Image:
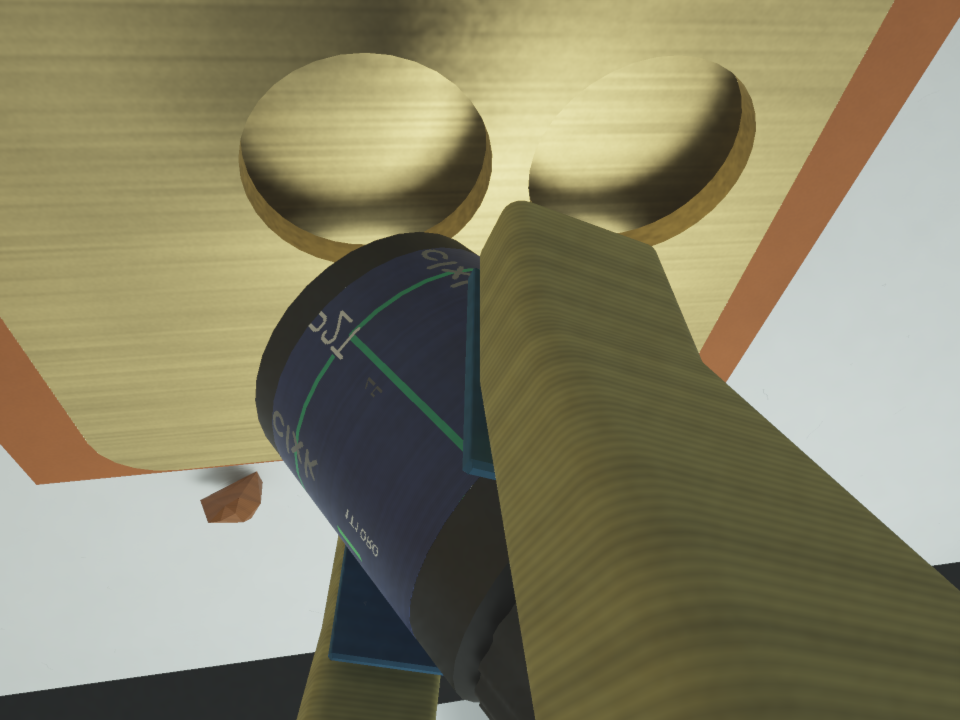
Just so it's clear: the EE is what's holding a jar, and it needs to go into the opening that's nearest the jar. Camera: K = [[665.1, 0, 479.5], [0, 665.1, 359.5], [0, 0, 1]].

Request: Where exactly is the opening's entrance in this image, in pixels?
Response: [370, 174]
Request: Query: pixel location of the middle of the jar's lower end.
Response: [378, 351]
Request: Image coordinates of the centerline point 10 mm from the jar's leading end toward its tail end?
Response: [418, 389]
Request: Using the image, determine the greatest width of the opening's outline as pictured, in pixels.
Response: 253 px
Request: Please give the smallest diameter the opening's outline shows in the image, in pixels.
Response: 211 px
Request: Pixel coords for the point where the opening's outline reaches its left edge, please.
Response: [242, 183]
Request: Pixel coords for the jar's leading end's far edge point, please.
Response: [395, 427]
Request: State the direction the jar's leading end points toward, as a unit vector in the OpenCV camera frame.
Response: [-0.63, -0.53, 0.57]
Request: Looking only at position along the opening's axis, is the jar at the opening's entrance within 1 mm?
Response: no
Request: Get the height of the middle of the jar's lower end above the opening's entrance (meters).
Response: 0.0352 m
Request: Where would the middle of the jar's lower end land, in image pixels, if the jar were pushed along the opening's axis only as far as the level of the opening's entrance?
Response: [363, 197]
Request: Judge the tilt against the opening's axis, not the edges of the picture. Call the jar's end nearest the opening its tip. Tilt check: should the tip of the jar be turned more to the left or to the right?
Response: right
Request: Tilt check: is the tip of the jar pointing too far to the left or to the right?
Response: left
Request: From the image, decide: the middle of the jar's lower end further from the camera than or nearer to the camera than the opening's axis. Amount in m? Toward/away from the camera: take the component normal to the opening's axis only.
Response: further, 0.0048 m
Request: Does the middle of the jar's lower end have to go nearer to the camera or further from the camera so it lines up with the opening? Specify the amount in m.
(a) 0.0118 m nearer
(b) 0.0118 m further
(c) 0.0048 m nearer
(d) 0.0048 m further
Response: c
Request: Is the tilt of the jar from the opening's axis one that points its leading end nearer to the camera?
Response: no
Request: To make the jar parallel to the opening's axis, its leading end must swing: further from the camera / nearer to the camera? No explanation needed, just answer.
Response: nearer
